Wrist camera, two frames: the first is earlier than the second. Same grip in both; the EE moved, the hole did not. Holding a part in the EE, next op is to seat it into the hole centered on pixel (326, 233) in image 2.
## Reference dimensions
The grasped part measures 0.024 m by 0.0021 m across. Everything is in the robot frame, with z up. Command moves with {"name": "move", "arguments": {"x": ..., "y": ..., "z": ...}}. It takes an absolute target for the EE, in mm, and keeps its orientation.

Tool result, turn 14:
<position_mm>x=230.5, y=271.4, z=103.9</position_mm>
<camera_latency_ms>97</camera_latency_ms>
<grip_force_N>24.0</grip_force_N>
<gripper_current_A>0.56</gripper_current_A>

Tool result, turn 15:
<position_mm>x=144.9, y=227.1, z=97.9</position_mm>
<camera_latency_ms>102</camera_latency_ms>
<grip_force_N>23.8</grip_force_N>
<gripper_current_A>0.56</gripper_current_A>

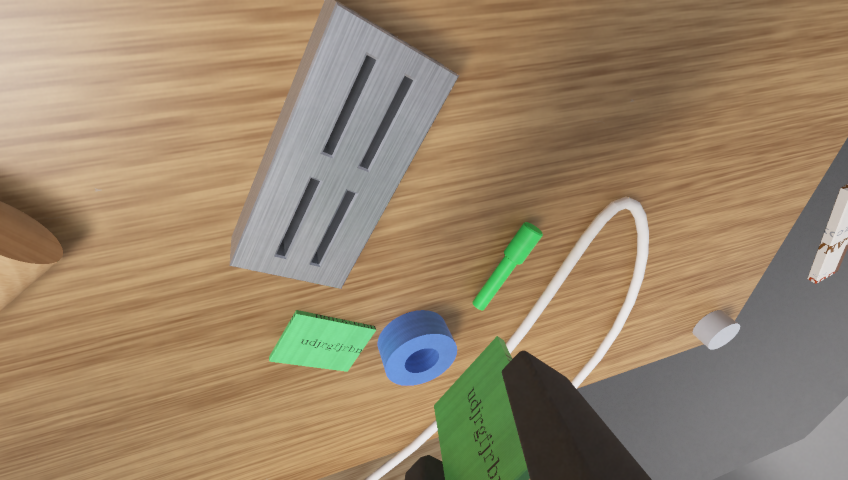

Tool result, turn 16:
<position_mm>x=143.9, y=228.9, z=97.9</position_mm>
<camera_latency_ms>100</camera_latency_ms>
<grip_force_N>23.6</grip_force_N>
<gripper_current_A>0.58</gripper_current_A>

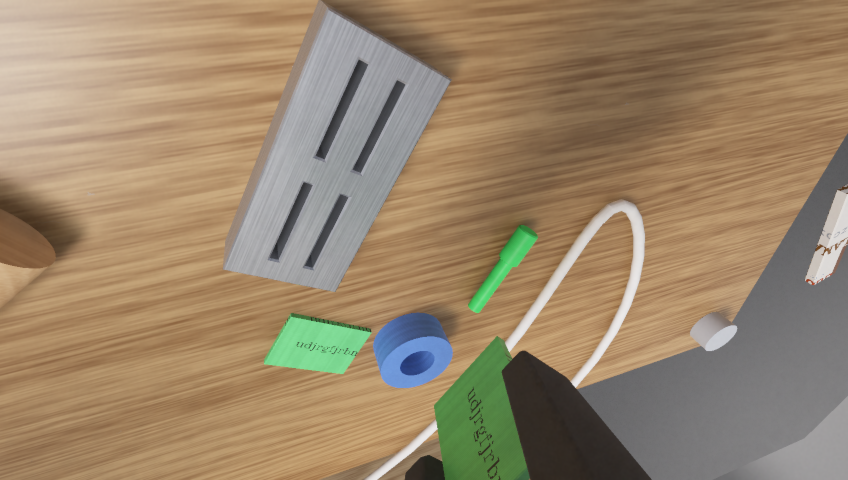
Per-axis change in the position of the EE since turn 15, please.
x=-1.0, y=1.8, z=0.0

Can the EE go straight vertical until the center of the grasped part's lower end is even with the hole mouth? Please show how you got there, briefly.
Now at x=143.9, y=228.9, z=97.9
Move by x=0.0, y=0.0, z=-40.5
x: 143.9 + 0.0 = 143.9
y: 228.9 + 0.0 = 228.9
z: 97.9 - 40.5 = 57.4
Final answer: {"name": "move", "arguments": {"x": 143.9, "y": 228.9, "z": 57.4}}

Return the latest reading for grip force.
23.6 N

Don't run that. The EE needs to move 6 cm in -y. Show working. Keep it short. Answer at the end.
Now at x=143.9, y=228.9, z=97.9
Move by x=0.0, y=-60.0, z=0.0
x: 143.9 + 0.0 = 143.9
y: 228.9 - 60.0 = 168.9
z: 97.9 + 0.0 = 97.9
Final answer: {"name": "move", "arguments": {"x": 143.9, "y": 168.9, "z": 97.9}}
